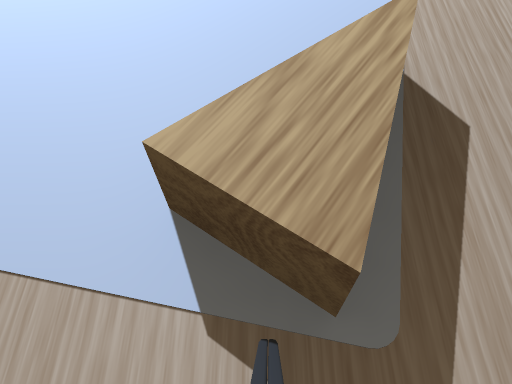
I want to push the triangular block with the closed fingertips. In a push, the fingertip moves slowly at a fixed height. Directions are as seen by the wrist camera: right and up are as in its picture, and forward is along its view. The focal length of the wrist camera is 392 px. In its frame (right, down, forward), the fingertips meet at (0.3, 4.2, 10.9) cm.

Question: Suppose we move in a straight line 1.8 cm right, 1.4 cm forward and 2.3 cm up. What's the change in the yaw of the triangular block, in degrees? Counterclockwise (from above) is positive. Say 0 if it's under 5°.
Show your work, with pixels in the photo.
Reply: The push goes from (268, 344) to (323, 254).
In the photo, it goes mostly up.
The center of mass is at (311, 147). Projected to the push's height, it's at (307, 168).
The push's line passes right of the center of mass.
Pushing up, right of the center of mass, turns it counterclockwise.
Answer: 8
